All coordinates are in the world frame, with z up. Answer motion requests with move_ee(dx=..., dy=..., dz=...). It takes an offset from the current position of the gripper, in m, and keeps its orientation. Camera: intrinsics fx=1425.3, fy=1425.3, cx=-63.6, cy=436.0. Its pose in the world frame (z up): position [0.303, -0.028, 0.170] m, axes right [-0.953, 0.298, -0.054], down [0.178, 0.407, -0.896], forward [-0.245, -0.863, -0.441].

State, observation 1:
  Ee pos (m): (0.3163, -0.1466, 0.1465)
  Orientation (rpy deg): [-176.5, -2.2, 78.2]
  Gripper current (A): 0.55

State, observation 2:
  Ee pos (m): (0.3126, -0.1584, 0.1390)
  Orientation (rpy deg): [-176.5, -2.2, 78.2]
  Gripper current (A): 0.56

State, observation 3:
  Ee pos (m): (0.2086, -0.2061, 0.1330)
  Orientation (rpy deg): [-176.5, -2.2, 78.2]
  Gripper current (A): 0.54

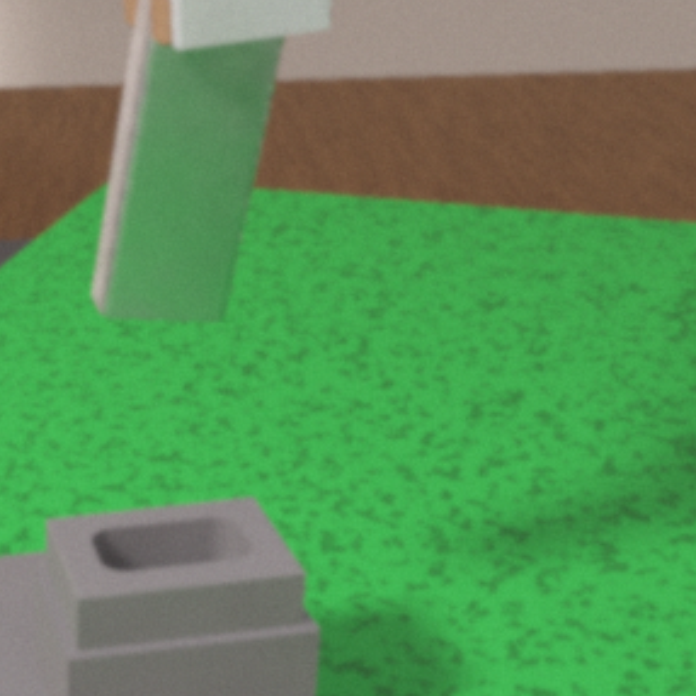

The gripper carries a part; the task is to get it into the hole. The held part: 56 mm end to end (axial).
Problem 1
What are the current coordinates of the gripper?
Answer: (0.2086, -0.2061, 0.1330)
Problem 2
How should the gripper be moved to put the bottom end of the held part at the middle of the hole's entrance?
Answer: move_ee(dx=0.0019, dy=0.0099, dz=-0.0351)
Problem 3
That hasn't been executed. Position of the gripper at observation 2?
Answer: (0.3126, -0.1584, 0.1390)
